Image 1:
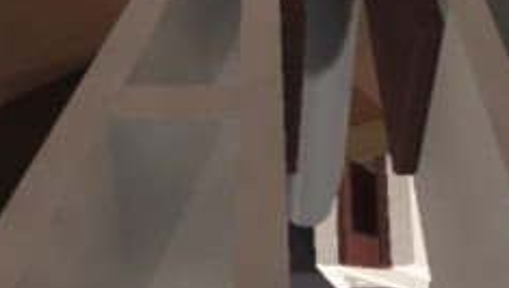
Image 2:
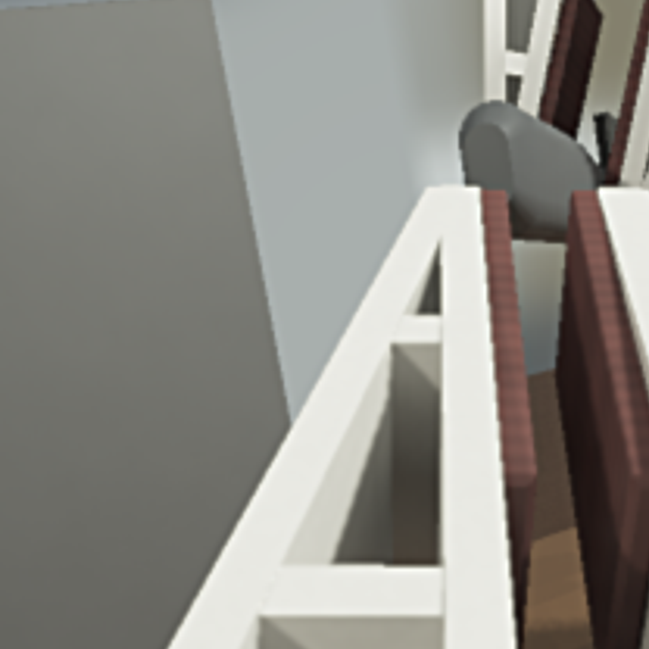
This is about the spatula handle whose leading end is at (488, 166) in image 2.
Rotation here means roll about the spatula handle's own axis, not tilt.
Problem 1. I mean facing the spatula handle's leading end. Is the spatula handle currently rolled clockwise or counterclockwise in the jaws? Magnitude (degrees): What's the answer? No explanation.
counterclockwise, 19.6°

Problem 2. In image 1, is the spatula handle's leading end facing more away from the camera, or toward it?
away

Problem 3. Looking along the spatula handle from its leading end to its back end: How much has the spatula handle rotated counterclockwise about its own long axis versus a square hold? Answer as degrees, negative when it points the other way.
19.6

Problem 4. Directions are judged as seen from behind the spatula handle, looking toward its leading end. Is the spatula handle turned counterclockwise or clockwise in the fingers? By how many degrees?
clockwise, 19.6°

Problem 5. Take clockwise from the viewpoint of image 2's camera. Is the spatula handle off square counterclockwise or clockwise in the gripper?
counterclockwise
